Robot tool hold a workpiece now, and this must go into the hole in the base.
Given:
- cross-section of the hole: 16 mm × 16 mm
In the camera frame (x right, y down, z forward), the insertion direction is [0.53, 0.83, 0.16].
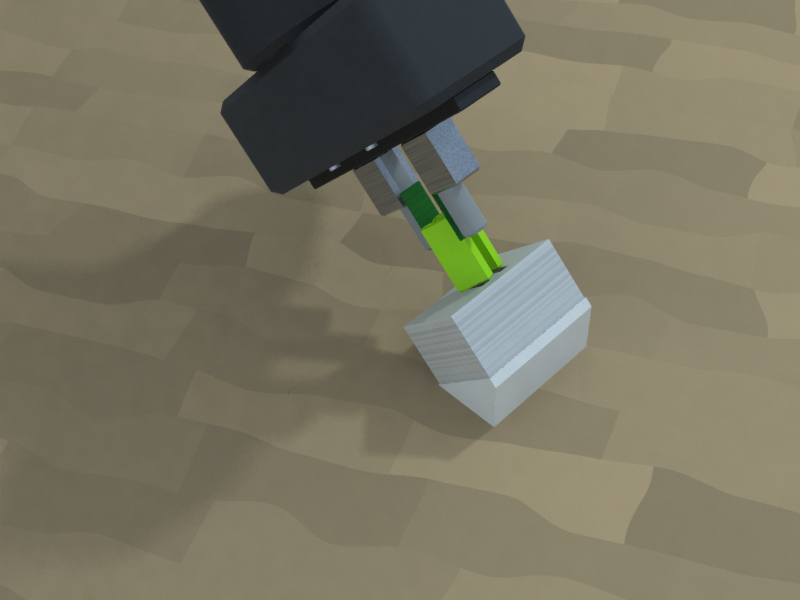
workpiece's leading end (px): [481, 278]
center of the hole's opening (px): [485, 278]
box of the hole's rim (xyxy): [464, 265, 506, 290]
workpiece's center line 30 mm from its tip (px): [443, 217]
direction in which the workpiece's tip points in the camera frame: [0.53, 0.83, 0.16]
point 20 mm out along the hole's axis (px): [460, 237]
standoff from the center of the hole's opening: 0.7 mm
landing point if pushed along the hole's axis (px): [482, 280]
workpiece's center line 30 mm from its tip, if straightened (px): [443, 217]

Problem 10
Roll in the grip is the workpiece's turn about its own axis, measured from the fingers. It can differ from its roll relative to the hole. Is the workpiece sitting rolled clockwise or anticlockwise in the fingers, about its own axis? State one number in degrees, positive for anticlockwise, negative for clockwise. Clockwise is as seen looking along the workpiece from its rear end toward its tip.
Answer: +26

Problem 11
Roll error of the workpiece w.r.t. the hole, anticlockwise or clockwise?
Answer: anticlockwise

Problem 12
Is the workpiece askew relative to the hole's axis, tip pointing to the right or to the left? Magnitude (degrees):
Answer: 0 degrees

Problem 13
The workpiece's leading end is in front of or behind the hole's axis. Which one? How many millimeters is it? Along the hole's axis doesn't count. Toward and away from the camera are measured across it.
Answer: Hard to tell from this view: probably between 8.0 mm in front and 2.0 mm behind. A closer look or another angle would help.

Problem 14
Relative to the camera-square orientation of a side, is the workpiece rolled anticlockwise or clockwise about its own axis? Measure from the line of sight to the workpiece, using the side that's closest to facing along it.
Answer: clockwise
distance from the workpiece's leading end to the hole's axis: 1.6 mm
